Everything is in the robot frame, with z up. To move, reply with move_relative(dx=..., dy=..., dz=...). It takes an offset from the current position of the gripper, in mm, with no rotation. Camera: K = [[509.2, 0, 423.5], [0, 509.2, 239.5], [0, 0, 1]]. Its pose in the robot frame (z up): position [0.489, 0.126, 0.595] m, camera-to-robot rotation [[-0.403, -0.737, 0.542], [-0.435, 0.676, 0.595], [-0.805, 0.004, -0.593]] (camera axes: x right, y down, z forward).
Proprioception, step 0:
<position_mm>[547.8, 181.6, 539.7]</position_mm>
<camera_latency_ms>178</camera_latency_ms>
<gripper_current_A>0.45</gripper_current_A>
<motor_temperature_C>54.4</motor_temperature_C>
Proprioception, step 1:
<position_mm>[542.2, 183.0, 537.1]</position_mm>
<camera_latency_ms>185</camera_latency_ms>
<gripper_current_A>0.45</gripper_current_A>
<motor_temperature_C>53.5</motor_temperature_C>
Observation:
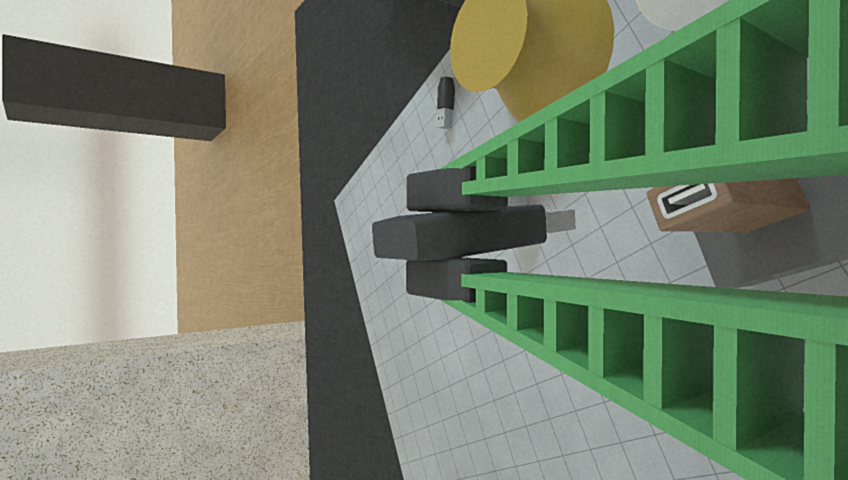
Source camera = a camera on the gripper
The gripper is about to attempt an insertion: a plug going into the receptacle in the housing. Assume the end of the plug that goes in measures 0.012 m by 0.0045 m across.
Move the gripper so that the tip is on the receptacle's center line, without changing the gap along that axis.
move_relative(dx=-2.0, dy=-11.6, dz=0.0)
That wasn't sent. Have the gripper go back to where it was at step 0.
move_relative(dx=5.6, dy=-1.4, dz=2.6)
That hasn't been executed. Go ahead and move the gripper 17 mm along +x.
move_relative(dx=17.0, dy=0.0, dz=0.0)
